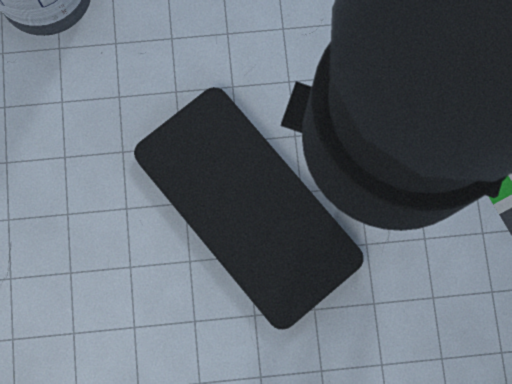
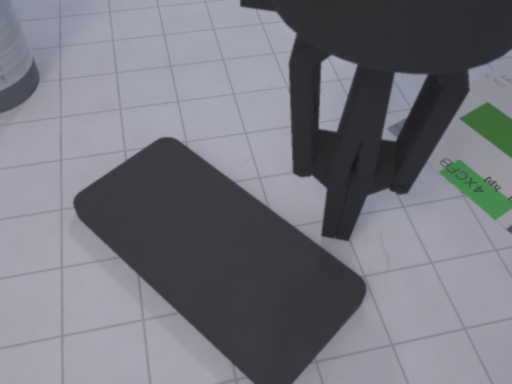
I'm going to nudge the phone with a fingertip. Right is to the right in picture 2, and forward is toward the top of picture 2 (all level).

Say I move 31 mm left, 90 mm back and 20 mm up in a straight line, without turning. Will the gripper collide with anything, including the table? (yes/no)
yes
